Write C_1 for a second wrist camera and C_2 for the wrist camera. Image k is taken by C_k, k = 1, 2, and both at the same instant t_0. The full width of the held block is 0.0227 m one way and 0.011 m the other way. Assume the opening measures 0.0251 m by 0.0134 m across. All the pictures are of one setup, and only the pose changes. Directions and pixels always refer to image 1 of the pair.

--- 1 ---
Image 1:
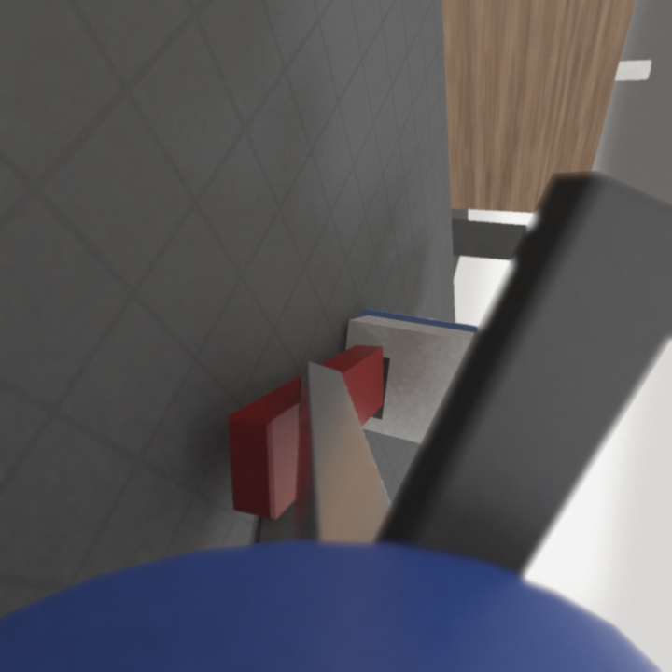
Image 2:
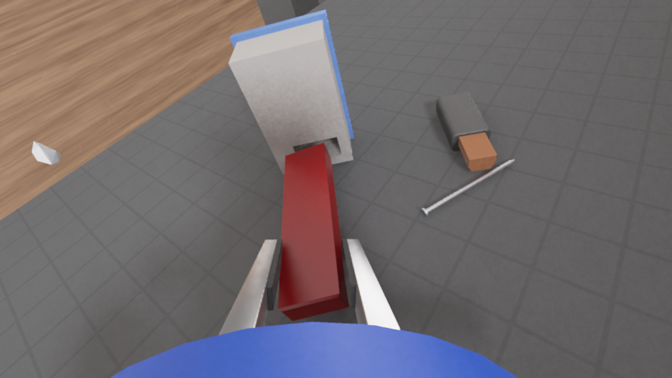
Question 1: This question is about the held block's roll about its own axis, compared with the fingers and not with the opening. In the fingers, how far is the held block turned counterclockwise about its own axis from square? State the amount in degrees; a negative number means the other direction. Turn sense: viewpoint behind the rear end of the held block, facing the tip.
+23
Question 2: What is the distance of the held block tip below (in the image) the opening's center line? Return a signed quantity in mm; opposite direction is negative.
-5
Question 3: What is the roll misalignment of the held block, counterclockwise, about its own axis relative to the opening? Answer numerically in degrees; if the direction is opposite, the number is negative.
+7
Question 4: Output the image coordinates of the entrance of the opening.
(370, 386)

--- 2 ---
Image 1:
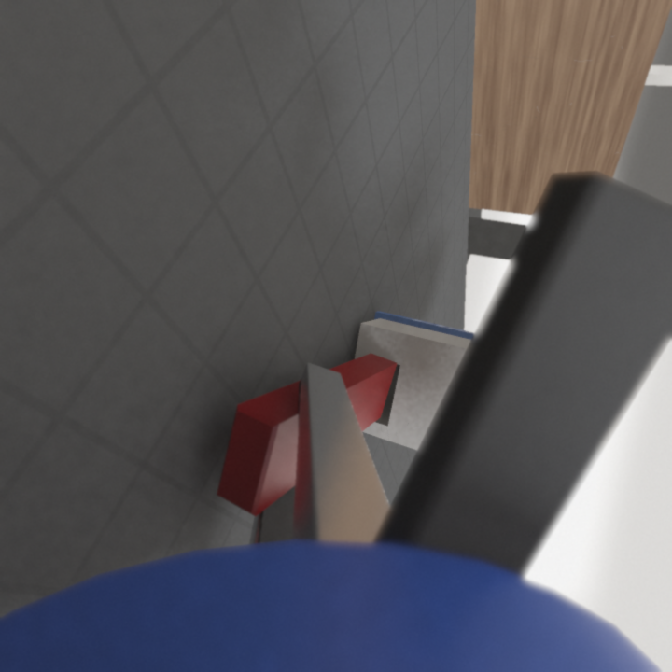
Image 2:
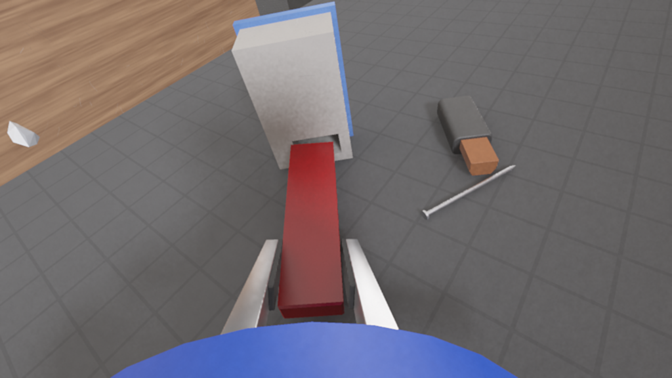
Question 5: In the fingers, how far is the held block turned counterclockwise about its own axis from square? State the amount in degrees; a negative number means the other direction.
+7
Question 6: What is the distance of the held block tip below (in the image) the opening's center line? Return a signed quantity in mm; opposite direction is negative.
-3
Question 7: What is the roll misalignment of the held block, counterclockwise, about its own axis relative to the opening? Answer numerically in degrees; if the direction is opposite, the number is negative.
-5
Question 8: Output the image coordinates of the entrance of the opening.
(377, 391)
